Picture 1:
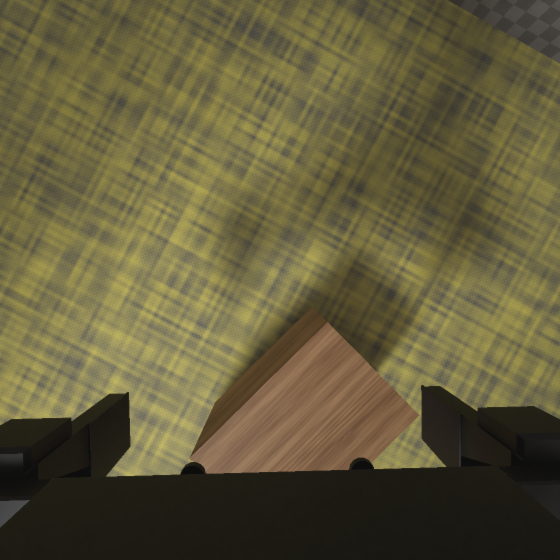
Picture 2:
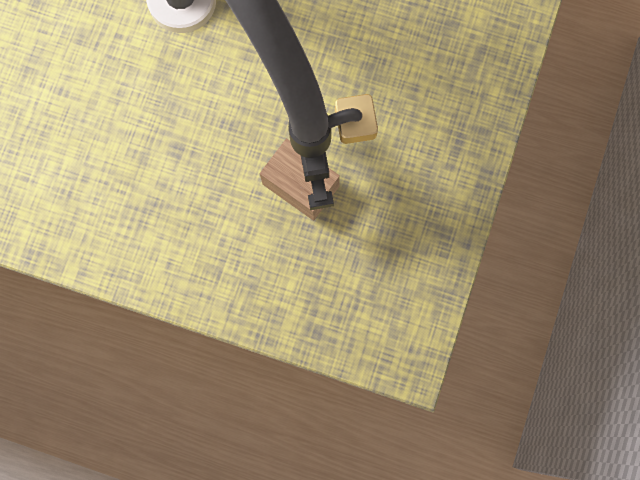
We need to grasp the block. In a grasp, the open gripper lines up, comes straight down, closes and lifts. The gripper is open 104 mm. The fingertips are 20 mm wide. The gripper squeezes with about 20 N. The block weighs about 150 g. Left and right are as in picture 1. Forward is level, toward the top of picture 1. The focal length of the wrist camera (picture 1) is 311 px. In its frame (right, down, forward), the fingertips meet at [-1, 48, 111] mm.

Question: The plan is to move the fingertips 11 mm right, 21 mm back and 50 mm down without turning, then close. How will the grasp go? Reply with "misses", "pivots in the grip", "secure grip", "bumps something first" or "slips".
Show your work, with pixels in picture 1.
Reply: Open fingertips: [196, 413] and [396, 408]
Their height above the table: 26 mm
Way in: clear.
The fingers overlap it by 31 mm from their tips.
Width at the pads: 95 mm
Once gripped, the pads press on it about 5° from head-on.
Weight: about 150 g
Center of mass: [299, 407], 4 mm horizontally from the middle of where it's gripped
The pads can hold that.
Answer: secure grip

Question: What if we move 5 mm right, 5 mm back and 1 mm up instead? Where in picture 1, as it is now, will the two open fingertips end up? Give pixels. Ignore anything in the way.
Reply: [143, 434] and [437, 426]

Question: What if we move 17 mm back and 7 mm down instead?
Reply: [138, 456] and [412, 449]

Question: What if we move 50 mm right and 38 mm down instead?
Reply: [272, 381] and [486, 376]

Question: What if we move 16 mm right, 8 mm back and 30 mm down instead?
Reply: [196, 404] and [424, 399]

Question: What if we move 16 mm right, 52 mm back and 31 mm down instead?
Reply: [197, 499] and [422, 492]

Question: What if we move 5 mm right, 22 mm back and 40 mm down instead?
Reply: [179, 424] and [392, 418]

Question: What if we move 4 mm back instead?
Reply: [130, 429] and [421, 421]

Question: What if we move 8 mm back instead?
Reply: [129, 442] and [420, 435]
